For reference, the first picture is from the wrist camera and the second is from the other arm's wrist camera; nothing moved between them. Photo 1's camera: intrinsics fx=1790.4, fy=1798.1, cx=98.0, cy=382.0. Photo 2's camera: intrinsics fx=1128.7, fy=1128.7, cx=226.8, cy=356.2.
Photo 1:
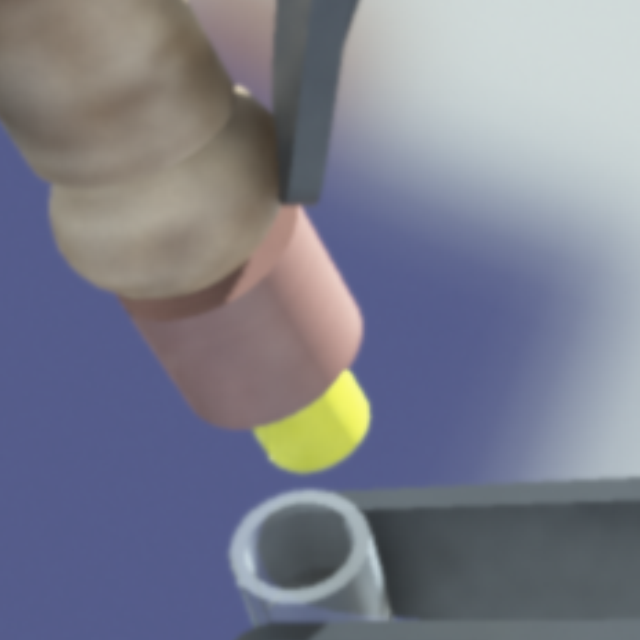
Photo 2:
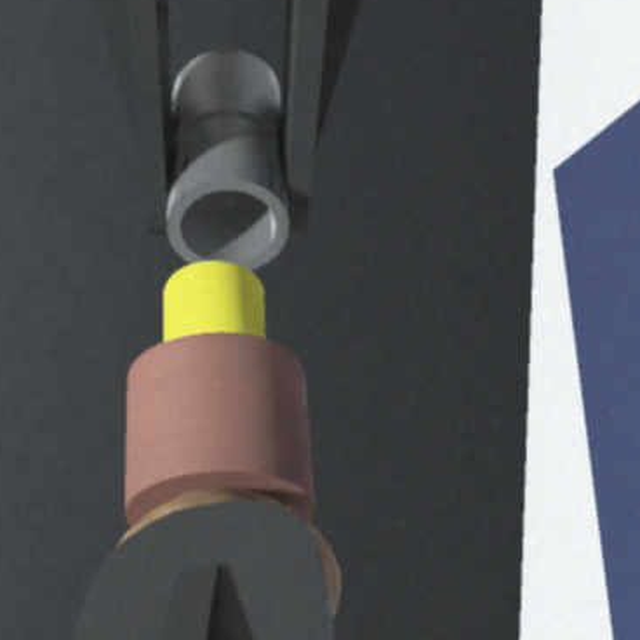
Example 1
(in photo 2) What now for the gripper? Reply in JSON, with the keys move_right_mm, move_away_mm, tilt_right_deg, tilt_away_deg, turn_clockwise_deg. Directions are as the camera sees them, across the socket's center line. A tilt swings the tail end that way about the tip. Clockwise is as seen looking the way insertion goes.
{"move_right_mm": 1.5, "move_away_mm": 4.6, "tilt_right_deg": -1, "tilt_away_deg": -12, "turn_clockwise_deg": 0}

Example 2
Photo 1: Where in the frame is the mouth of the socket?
[299, 545]

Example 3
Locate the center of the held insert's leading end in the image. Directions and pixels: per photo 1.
[318, 431]

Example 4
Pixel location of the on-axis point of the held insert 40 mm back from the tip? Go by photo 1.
[115, 102]

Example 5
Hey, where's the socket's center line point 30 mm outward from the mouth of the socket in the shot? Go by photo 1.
[228, 327]

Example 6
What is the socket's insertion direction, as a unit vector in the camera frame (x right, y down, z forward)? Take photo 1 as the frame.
[0.28, 0.68, 0.68]

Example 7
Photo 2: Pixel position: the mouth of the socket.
[227, 228]

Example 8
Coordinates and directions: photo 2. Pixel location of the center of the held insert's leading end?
[213, 289]

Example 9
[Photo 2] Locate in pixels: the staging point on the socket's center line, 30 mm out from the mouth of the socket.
[229, 435]

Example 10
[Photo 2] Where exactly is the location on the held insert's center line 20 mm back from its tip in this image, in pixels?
[218, 470]

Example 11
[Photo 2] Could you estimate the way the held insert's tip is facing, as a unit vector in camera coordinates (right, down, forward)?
[-0.03, -0.85, 0.53]

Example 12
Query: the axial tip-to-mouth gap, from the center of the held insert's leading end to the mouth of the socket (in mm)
15.0 mm

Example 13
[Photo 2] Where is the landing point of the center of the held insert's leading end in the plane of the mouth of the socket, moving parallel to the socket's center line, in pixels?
[214, 195]

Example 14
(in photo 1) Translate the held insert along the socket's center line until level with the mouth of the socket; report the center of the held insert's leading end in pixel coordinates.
[348, 534]

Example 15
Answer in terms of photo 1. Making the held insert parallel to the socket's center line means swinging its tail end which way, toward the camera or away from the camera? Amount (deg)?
Toward, 3 degrees

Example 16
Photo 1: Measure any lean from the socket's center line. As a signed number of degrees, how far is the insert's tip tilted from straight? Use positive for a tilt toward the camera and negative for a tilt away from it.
+3°
